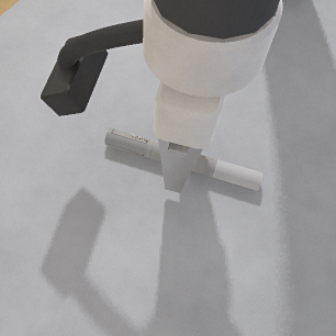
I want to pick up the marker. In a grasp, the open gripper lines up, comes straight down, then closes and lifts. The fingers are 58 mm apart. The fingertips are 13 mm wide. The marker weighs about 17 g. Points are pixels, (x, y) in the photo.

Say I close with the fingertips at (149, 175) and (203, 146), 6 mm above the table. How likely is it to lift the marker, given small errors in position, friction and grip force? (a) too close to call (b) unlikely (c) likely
a
